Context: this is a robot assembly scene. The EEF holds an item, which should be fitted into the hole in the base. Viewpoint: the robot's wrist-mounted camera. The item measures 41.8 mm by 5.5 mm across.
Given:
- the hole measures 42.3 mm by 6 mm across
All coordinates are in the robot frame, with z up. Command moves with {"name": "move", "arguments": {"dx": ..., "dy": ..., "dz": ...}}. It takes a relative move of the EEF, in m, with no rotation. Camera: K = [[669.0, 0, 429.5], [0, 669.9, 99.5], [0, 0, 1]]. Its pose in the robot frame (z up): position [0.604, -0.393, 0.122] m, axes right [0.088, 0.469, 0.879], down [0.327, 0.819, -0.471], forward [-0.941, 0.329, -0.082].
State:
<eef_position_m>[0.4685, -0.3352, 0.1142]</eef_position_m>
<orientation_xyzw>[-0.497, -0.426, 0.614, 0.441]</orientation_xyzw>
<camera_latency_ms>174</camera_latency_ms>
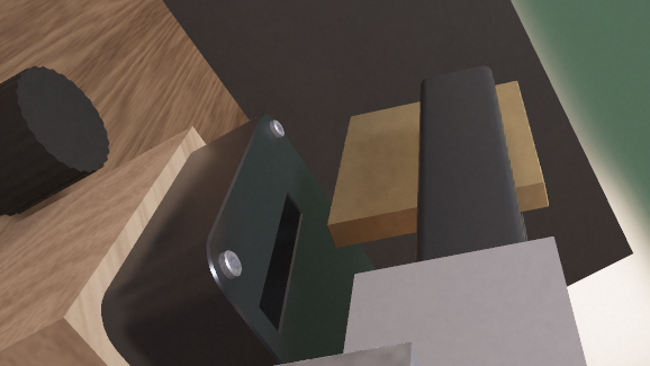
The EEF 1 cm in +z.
{"name": "move", "arguments": {"dx": 0.0000, "dy": 0.0000, "dz": 0.0100}}
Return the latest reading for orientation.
[-0.497, -0.426, 0.614, 0.441]
